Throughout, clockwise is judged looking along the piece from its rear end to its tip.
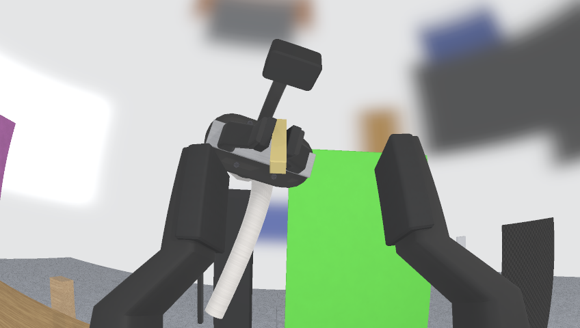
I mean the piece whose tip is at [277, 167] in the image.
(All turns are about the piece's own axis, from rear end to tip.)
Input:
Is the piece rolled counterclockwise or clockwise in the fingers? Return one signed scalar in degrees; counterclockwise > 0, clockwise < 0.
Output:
-20
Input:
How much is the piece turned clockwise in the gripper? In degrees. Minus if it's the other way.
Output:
20
